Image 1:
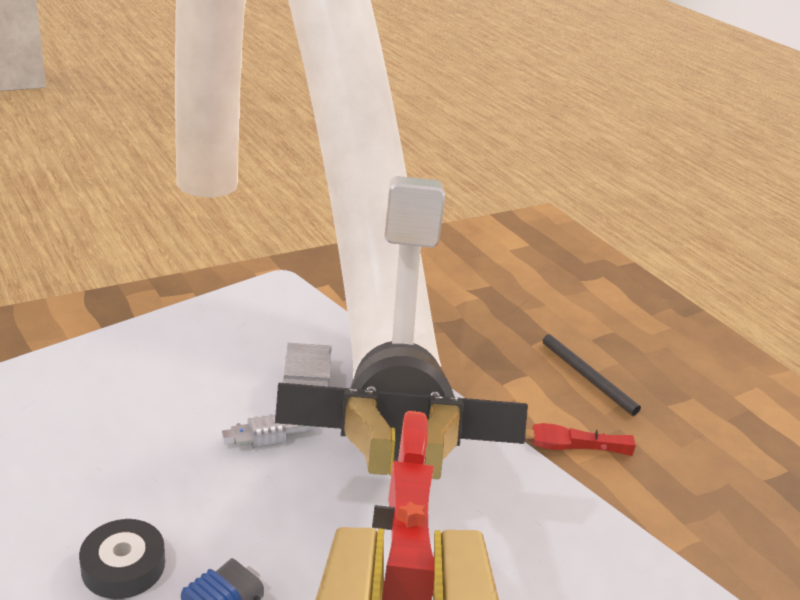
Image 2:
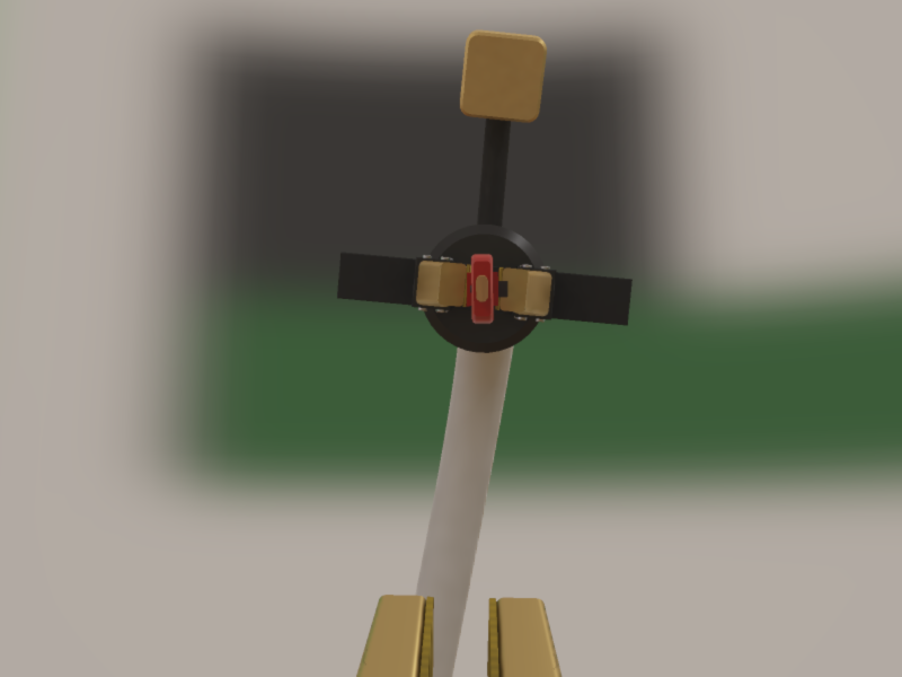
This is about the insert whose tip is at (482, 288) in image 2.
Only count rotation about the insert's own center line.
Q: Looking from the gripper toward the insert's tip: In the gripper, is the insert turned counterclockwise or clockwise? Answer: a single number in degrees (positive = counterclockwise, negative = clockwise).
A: -6

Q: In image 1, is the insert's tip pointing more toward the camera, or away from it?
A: away

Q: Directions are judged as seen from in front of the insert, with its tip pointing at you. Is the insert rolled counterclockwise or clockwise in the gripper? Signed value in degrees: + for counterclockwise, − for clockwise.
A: 6
